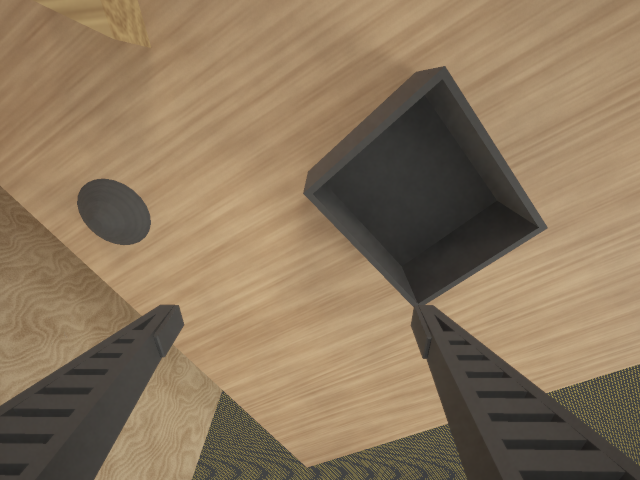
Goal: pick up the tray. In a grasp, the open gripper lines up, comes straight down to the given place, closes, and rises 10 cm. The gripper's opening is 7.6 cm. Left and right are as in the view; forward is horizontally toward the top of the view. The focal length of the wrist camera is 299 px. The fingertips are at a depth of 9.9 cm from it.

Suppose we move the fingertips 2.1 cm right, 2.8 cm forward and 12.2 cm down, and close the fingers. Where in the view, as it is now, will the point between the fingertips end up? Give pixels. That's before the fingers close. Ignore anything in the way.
(343, 154)

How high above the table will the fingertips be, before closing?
2.2 cm

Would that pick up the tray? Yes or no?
Yes
